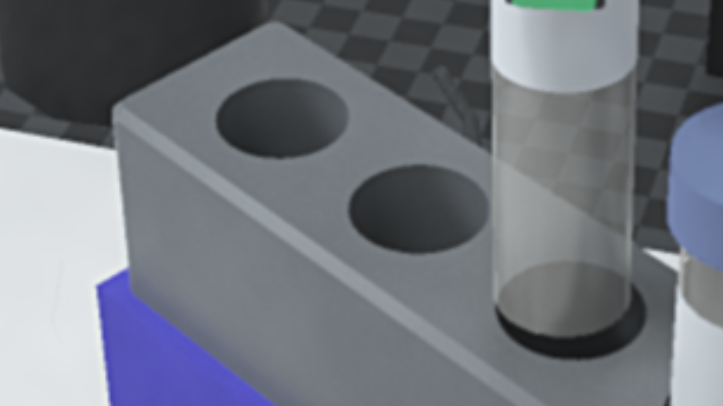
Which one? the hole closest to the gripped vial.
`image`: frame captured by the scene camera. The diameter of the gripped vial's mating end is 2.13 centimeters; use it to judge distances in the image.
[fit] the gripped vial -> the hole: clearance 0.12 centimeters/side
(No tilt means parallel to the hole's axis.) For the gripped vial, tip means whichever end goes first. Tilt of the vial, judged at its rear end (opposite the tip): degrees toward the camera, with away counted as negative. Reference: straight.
-4°

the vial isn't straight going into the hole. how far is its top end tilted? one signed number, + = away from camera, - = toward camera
+4°

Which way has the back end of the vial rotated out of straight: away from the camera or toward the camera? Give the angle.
Away from the camera, 4°

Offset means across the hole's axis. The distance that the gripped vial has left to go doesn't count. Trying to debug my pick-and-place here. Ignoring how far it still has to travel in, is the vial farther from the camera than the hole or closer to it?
Closer

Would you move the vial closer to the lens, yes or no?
No

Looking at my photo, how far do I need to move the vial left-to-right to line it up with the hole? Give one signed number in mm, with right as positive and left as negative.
+1.5 mm

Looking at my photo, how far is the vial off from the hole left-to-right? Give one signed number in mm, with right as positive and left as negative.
-1.5 mm

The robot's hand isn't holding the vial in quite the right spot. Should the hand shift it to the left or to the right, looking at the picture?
It should shift it to the right.
